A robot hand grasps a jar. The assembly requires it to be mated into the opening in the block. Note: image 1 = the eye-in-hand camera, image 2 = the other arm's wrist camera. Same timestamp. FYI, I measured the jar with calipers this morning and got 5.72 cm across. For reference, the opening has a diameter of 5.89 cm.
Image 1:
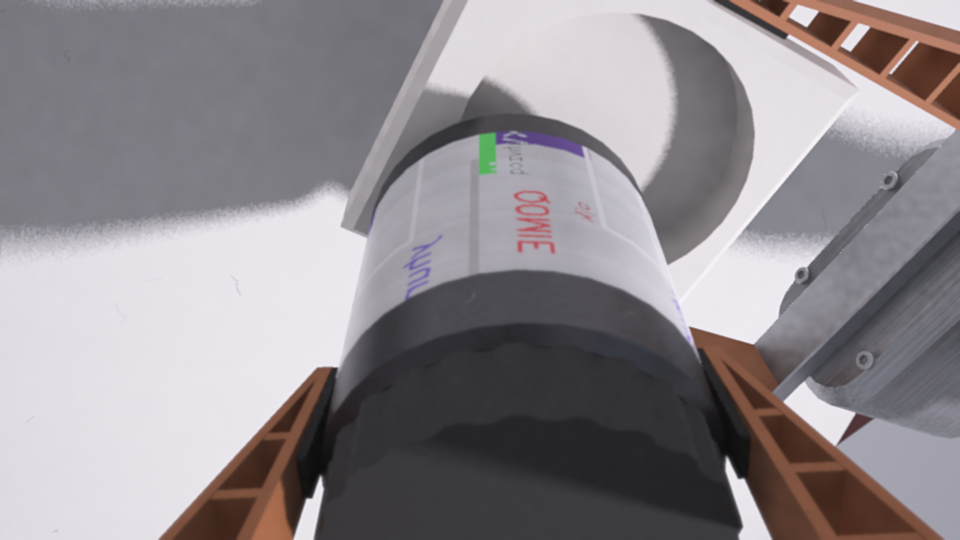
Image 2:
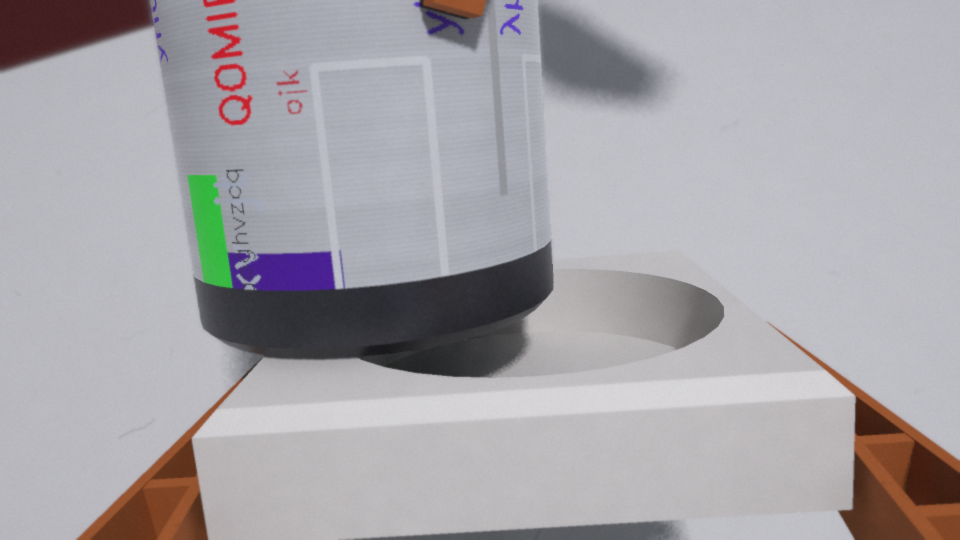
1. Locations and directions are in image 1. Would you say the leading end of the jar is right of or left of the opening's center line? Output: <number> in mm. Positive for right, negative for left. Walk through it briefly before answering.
Leading end at (508, 237), opening at (602, 162)
Gap along the axis ≈ 0.3 mm
Pushed straight in, it lands at (508, 236)
Its miss has a component of 104.2 px left
Scale that way ≈ 4.94 px/mm
Offset = 104.2 / 4.94 = 21.1 mm
Answer: -21.1
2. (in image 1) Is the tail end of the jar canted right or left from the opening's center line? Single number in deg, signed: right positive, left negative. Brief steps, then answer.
Leading end at (508, 237)
50 mm back along its center line: (518, 408)
If it were straight, that would be at (518, 408)
The difference has a component of 0.0 px right
At about 6.35 px/mm, that's 0.0 / 6.35 = 0.0 mm
Its tail end leans asin(0.0 / 50) = 0° that way
Answer: 0
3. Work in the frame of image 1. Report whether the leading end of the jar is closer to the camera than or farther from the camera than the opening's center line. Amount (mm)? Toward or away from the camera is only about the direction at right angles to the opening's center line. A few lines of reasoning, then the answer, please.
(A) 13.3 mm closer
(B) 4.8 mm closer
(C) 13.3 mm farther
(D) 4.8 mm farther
Image 1: leading end at (508, 237), opening at (602, 162)
Image 2: leading end at (382, 305), opening at (526, 310)
Let g be the gap along the axis, d the offset away from image 1's camera, and s the offset to the right in image 1
s ≈ -21.1 mm
In image 1 it looks 9.2 mm out along the axis: 0.48 g + 0.87 d + 0.12 s = 9.2
In image 2 it looks 2.3 mm out along the axis: 0.96 g - 0.17 d - 0.2 s = 2.3
Solving: g = 0.4 mm, d = 13.3 mm
Answer: C
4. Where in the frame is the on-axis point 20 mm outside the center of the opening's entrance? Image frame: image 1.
(617, 215)
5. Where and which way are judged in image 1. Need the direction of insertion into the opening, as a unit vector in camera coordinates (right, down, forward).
[0.00, -0.57, 0.82]
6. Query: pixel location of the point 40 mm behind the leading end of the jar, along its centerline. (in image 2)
(356, 58)
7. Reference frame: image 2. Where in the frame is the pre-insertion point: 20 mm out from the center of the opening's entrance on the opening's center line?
(517, 182)
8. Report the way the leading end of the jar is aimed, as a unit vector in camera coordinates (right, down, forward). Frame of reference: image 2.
[0.08, 0.97, 0.21]
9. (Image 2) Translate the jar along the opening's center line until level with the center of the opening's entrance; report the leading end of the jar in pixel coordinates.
(382, 307)
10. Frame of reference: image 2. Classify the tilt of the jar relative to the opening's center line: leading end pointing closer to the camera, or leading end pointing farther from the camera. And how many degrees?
0°
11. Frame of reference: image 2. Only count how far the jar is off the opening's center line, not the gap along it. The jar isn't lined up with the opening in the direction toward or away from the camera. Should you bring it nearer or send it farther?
Nearer
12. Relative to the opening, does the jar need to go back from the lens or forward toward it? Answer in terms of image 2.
Forward toward the lens, 10.0 mm.
